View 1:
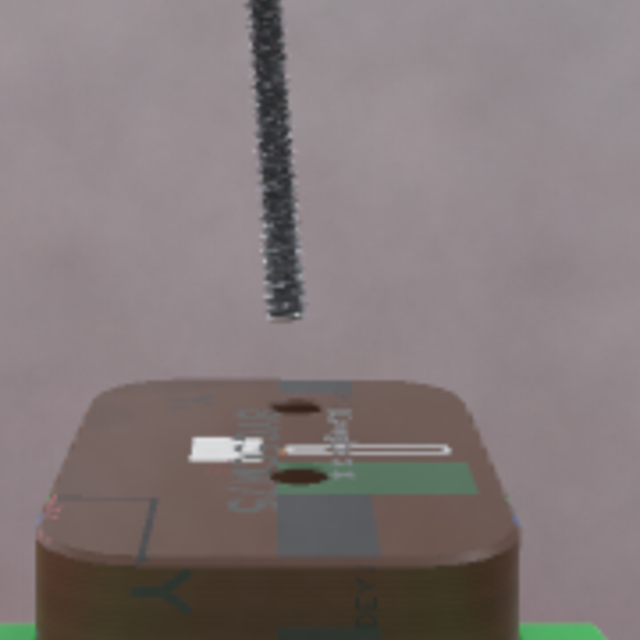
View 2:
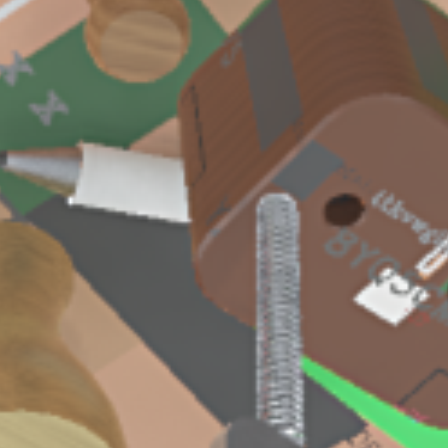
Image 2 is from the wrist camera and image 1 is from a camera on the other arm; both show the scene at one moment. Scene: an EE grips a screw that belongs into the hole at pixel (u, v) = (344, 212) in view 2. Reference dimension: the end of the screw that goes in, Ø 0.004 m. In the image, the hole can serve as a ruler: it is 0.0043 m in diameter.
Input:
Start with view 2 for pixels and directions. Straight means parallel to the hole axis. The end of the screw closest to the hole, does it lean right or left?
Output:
It leans right.
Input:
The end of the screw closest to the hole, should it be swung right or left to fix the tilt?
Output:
It should be swung left.
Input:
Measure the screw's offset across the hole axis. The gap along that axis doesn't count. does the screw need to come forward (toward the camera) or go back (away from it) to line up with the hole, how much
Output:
back, 6.7 mm
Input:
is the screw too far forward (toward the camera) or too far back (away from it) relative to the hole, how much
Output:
too far forward, 6.7 mm
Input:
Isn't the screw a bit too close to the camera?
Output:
Yes
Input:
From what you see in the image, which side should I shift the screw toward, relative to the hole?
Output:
The right
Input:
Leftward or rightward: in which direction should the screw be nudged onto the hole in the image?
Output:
Rightward
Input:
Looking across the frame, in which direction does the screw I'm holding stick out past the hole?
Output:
To the left.
